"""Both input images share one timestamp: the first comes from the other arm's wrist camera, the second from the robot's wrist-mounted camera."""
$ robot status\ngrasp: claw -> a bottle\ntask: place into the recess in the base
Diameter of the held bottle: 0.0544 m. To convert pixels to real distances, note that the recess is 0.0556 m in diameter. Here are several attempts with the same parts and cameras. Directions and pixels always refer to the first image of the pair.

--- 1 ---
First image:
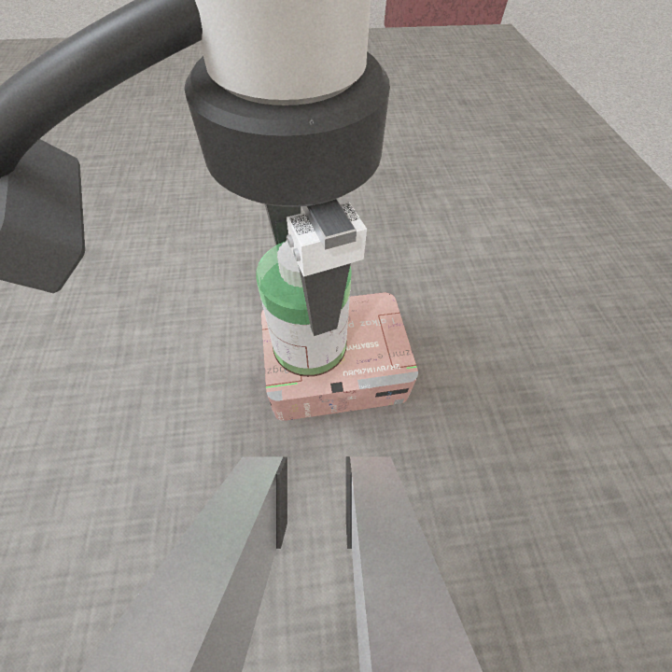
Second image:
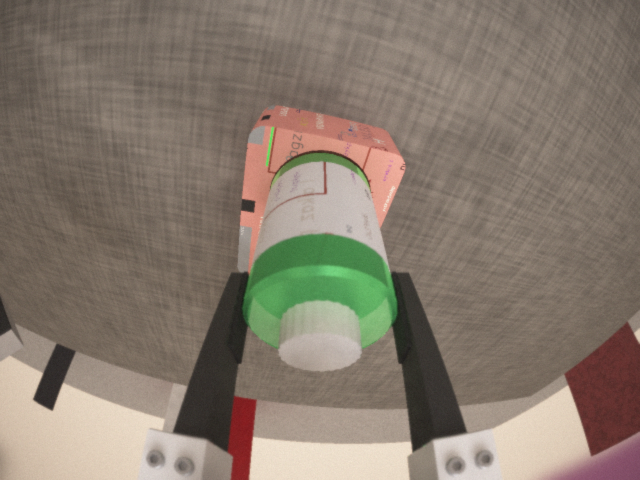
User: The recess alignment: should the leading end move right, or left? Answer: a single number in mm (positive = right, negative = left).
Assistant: 0
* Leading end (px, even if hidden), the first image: (309, 343)
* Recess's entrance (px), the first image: (309, 343)

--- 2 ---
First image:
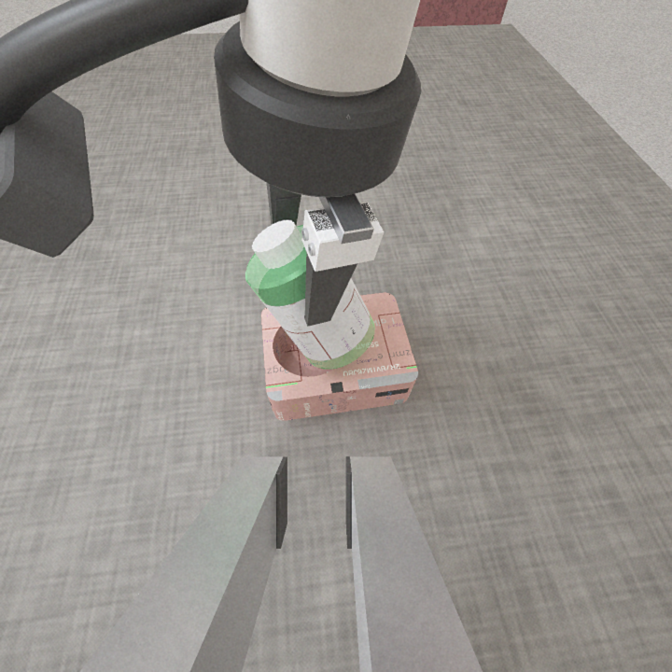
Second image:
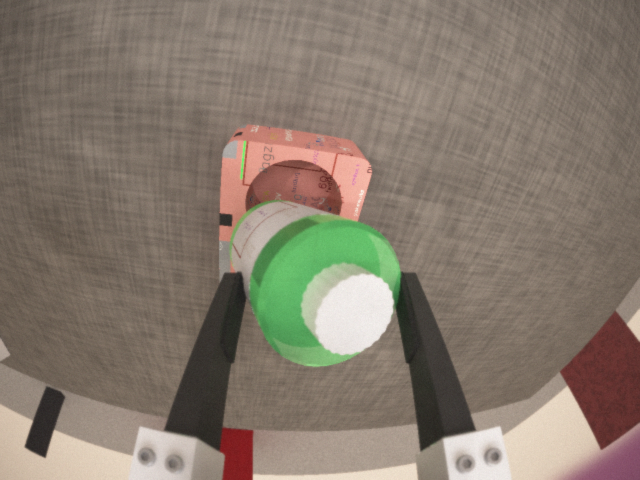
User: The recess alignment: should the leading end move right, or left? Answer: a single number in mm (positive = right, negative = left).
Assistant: -22
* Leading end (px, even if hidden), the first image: (340, 339)
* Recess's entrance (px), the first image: (309, 343)
